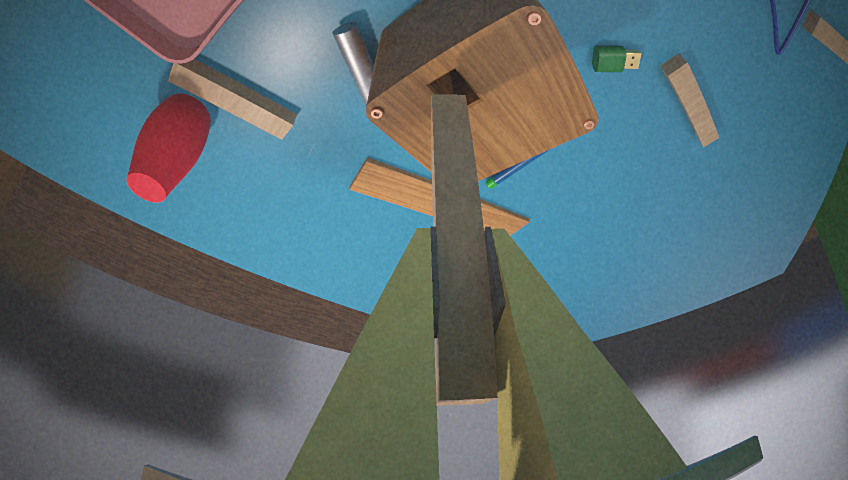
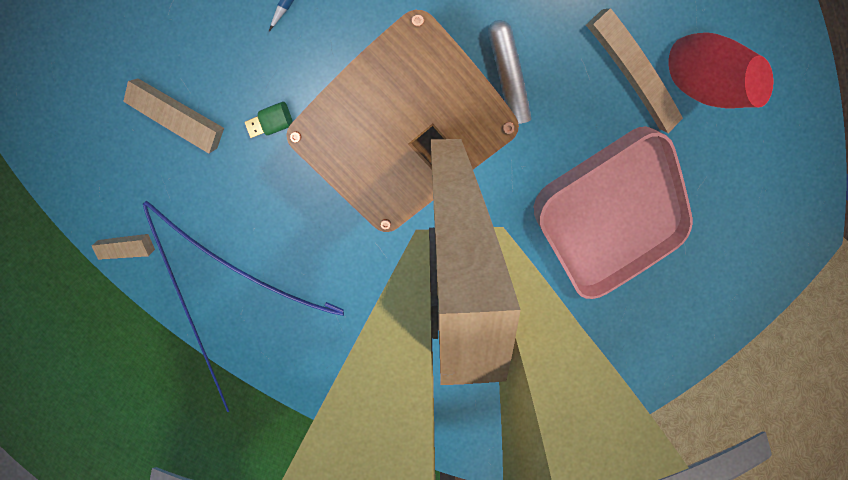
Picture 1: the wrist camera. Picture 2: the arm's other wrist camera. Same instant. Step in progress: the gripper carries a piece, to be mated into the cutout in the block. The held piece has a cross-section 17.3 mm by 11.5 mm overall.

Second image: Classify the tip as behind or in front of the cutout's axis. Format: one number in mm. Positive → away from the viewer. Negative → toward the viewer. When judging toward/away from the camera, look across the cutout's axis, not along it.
0.6
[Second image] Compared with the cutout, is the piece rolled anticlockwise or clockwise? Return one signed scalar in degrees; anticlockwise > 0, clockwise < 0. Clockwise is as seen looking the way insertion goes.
-38
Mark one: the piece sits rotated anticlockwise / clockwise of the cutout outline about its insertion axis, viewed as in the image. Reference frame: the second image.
clockwise
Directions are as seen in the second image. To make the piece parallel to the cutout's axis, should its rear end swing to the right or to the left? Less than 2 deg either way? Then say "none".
none
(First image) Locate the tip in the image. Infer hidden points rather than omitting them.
(447, 113)
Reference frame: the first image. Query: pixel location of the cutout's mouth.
(455, 92)
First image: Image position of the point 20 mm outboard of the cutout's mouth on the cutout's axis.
(459, 125)
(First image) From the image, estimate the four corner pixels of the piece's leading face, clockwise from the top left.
(431, 94), (465, 95), (461, 132), (430, 131)
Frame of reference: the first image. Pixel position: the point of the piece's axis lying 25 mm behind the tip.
(451, 164)
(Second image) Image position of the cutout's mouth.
(435, 150)
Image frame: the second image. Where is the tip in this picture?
(446, 160)
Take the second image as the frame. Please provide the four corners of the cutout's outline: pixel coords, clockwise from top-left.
(411, 144), (432, 126), (459, 156), (438, 173)
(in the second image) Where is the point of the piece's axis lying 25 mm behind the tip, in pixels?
(450, 184)
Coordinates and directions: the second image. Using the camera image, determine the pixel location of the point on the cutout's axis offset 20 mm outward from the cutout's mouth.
(436, 165)
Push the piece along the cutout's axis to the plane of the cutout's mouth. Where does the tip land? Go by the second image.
(444, 150)
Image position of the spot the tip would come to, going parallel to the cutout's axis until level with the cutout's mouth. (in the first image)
(445, 91)
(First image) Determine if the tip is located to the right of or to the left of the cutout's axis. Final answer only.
left
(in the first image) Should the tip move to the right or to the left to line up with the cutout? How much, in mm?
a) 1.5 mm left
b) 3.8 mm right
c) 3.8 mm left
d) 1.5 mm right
b
